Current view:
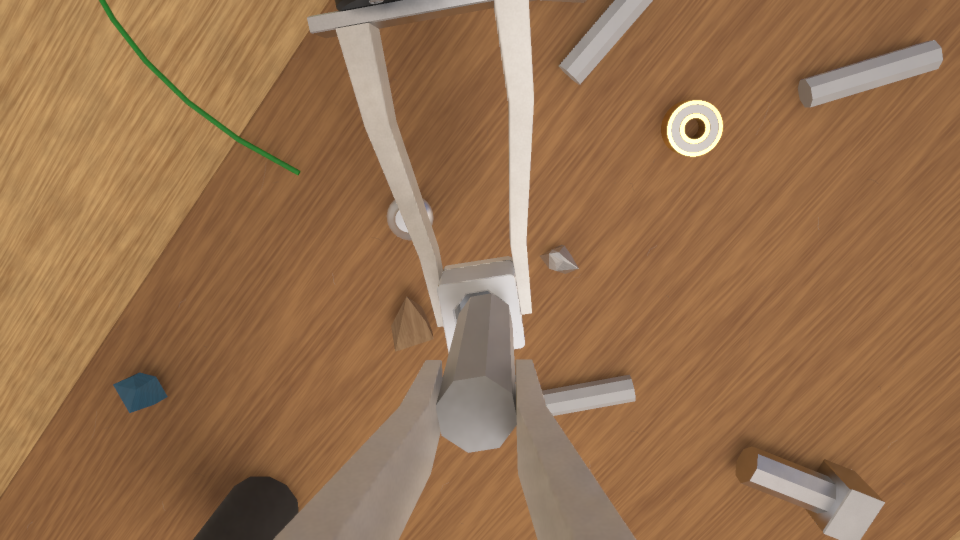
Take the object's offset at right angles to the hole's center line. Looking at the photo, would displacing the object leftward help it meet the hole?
Yes
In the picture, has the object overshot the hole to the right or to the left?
It has overshot to the right.
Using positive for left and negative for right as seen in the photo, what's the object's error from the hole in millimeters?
-1.7 mm
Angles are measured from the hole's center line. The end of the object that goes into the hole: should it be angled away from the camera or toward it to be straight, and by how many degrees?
Toward the camera, 3°
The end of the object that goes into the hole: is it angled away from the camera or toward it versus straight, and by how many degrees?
Away from the camera, 3°
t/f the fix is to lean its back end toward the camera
false
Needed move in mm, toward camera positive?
-1.9 mm
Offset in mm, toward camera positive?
1.9 mm
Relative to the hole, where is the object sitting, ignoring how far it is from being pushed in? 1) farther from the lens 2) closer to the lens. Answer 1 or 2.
2
